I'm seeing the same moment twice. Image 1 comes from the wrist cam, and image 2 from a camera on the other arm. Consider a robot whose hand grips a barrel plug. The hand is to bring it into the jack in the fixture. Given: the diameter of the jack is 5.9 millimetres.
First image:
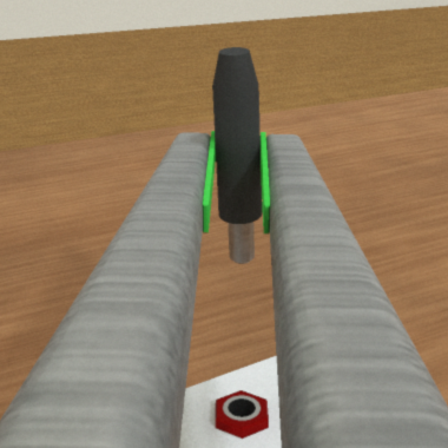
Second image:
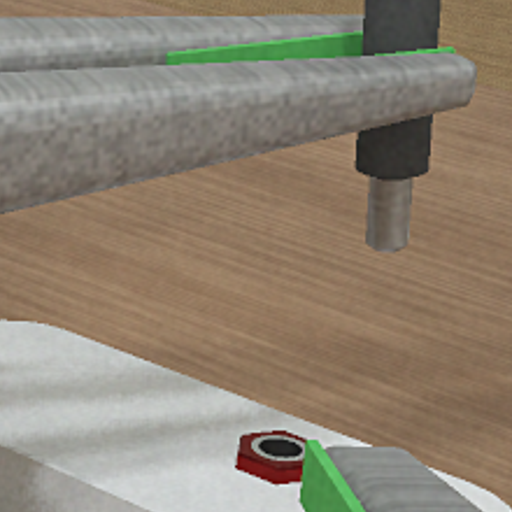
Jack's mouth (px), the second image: (280, 448)
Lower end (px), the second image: (386, 247)
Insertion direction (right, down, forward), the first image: [-0.01, 0.96, 0.28]
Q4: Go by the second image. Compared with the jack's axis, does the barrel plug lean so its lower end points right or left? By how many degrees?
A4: Right, 4.4°
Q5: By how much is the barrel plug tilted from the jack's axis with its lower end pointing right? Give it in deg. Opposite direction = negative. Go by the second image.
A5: 4.4
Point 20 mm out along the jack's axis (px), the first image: (242, 324)
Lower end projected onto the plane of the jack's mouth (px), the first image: (240, 373)
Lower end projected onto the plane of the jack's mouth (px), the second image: (357, 440)
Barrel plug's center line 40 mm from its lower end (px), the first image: (235, 82)
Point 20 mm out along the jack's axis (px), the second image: (298, 314)
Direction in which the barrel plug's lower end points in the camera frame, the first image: [0.03, 0.94, 0.34]
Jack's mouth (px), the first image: (241, 407)
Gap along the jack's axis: 29 mm
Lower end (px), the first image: (242, 259)
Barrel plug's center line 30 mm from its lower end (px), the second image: (401, 24)
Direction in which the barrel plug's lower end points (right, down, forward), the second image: [0.06, 0.92, 0.39]
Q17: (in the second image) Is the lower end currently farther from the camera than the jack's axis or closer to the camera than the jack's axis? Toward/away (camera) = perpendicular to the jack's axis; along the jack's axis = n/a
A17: Farther
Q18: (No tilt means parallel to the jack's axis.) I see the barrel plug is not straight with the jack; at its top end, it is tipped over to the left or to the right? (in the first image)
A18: It is tipped to the left.
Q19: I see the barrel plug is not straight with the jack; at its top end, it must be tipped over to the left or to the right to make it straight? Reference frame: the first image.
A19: It must be tipped to the right.
